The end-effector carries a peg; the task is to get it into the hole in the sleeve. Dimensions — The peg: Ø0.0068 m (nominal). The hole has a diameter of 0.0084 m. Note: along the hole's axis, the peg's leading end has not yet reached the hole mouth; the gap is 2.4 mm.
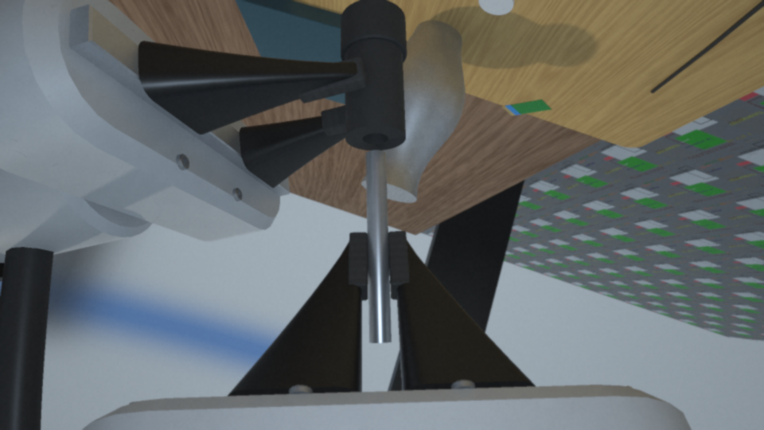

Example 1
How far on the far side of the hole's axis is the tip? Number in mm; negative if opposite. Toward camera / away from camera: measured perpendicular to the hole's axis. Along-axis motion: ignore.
6.6
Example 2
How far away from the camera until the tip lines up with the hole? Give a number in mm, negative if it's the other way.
-6.6
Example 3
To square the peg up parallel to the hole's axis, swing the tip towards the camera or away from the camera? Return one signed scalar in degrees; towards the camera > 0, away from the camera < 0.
-2.1
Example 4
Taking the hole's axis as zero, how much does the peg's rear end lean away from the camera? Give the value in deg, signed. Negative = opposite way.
2.1
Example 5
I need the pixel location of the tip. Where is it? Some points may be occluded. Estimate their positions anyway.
(375, 153)
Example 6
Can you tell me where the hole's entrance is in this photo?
(375, 138)
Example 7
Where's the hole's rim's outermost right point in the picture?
(388, 138)
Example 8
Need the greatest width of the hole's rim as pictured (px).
26 px
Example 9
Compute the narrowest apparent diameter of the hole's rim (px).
11 px
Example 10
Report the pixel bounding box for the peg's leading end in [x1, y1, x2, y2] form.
[365, 150, 385, 157]
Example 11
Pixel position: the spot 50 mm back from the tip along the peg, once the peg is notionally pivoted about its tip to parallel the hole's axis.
(379, 305)
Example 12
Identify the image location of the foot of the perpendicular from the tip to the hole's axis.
(375, 145)
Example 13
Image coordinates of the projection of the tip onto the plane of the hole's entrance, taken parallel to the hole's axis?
(375, 147)
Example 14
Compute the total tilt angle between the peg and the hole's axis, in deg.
2.1°
